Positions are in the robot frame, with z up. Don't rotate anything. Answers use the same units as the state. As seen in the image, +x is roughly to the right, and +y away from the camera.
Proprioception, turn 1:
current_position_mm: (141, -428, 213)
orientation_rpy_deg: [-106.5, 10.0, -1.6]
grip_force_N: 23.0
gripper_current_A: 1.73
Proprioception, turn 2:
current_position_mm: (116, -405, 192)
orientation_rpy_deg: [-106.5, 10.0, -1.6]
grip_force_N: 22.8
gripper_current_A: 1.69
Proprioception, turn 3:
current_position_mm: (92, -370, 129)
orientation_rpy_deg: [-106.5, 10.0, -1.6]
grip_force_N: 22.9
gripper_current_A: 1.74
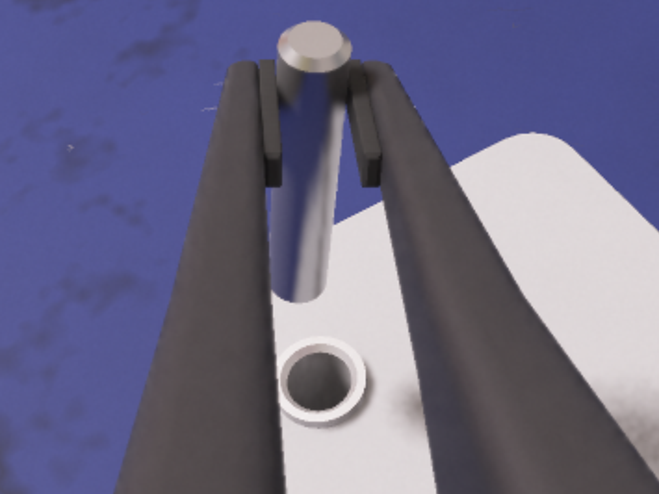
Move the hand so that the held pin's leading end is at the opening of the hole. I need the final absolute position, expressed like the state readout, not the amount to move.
(92, -370, 104)

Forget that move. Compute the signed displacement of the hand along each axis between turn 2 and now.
(-24, 35, -63)
